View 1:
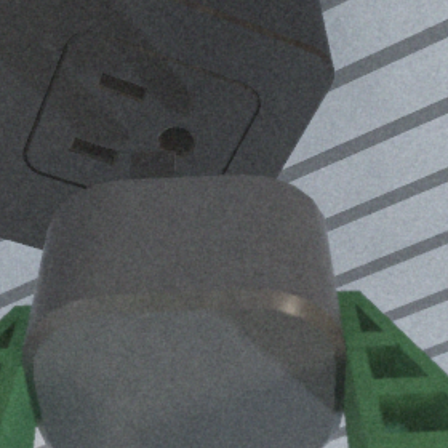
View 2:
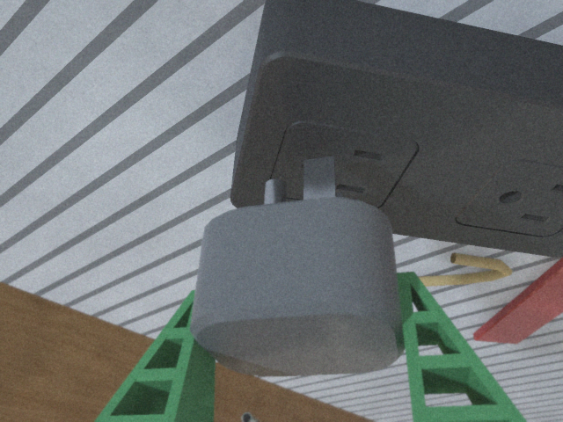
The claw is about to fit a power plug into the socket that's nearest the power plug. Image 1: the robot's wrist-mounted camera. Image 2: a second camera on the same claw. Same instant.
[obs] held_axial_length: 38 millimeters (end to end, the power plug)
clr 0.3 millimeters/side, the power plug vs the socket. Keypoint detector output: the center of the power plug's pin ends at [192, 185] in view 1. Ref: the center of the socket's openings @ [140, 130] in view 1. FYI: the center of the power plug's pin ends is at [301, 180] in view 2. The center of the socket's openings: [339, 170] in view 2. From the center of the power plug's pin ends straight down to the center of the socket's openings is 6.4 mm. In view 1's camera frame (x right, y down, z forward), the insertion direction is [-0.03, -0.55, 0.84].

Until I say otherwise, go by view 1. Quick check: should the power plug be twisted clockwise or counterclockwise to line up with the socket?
clockwise
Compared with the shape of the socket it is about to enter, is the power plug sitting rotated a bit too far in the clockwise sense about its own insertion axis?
No
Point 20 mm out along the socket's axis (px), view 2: [342, 243]
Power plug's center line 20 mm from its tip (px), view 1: [190, 283]
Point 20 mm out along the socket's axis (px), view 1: [130, 219]
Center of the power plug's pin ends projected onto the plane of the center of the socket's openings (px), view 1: [192, 159]
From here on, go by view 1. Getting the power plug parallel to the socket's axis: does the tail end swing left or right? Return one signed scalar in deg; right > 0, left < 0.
0.0
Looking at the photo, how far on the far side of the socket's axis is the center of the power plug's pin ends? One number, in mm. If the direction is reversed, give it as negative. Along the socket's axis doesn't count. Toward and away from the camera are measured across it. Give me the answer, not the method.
5
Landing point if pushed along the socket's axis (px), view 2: [301, 158]
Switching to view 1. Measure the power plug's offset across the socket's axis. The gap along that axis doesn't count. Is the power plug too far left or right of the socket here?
right
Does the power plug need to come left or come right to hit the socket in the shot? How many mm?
Left, 8 mm
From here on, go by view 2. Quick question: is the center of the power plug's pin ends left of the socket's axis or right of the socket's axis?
Left
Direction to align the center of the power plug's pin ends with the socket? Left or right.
Right
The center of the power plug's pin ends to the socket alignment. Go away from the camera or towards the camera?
Away
